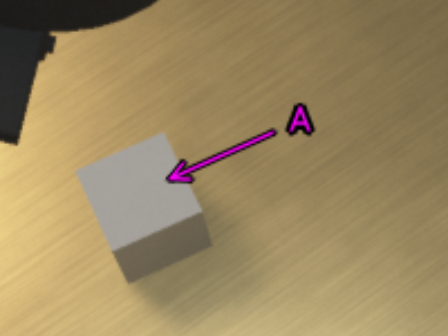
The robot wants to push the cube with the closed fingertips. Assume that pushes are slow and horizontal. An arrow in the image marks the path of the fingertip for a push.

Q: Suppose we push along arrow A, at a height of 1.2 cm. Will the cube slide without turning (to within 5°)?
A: No.
